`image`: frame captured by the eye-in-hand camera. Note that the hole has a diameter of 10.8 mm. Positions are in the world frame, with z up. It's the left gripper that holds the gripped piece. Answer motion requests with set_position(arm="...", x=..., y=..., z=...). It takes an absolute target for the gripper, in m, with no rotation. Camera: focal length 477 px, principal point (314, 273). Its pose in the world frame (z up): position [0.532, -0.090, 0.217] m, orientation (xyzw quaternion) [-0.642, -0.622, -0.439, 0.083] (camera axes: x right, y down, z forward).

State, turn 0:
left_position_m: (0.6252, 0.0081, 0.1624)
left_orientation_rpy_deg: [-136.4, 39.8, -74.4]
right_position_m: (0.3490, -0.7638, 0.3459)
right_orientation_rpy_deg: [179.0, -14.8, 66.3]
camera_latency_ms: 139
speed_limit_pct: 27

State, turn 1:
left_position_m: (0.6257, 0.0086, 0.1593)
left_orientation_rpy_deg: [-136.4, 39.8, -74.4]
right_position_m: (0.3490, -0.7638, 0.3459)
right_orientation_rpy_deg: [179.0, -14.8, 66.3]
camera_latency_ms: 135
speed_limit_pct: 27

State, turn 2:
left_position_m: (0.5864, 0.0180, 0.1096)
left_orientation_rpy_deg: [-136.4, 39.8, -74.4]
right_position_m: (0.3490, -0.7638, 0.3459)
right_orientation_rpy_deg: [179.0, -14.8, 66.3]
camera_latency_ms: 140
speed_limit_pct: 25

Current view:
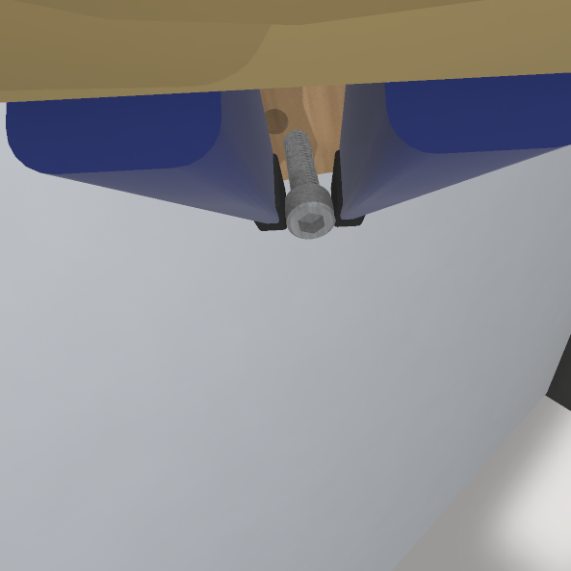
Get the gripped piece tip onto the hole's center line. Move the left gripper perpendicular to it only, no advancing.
set_position(arm="left", x=0.5873, y=0.0116, z=0.1044)

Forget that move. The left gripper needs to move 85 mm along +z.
set_position(arm="left", x=0.5864, y=0.0180, z=0.1946)

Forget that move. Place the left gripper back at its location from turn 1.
set_position(arm="left", x=0.6257, y=0.0086, z=0.1593)
